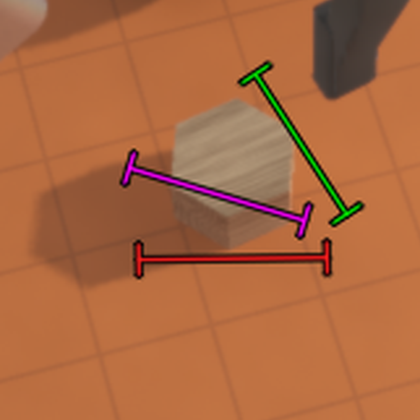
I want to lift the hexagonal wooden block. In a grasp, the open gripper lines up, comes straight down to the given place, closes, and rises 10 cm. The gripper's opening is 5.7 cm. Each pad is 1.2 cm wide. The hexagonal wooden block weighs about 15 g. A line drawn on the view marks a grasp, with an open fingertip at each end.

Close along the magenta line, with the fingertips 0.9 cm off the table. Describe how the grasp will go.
It's held firmly, and lifts cleanly.
